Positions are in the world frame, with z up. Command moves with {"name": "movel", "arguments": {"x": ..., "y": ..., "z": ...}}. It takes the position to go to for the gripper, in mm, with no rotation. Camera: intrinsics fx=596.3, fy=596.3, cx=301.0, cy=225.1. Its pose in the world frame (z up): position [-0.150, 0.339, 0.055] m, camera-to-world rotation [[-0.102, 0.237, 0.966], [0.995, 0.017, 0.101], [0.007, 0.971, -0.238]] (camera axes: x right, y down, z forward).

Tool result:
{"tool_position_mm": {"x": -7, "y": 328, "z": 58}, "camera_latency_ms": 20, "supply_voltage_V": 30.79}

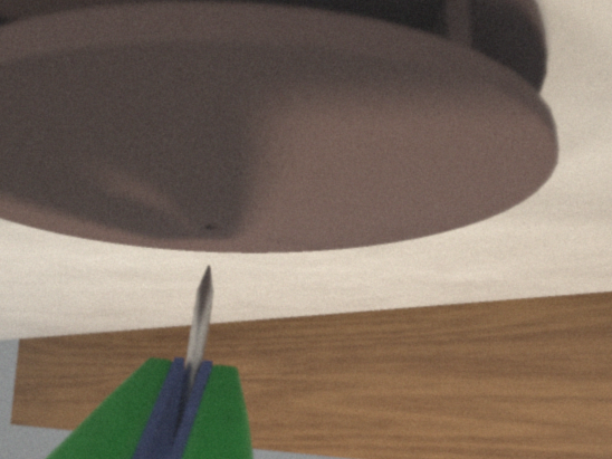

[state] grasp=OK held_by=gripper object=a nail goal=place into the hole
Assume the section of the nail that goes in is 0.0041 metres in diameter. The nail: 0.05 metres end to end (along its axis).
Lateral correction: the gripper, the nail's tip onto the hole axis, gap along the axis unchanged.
{"name": "movel", "arguments": {"x": -7, "y": 329, "z": 58}}
